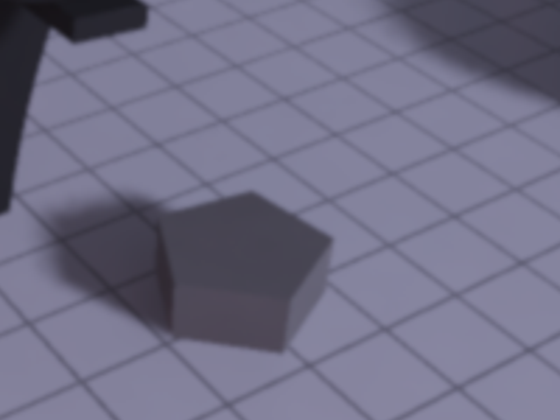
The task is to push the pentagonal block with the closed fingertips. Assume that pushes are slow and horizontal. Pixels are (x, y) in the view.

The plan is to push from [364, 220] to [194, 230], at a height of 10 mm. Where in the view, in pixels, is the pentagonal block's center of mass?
[238, 270]

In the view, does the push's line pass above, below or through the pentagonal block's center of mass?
Above it

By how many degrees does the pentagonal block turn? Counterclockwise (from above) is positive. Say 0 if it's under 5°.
38
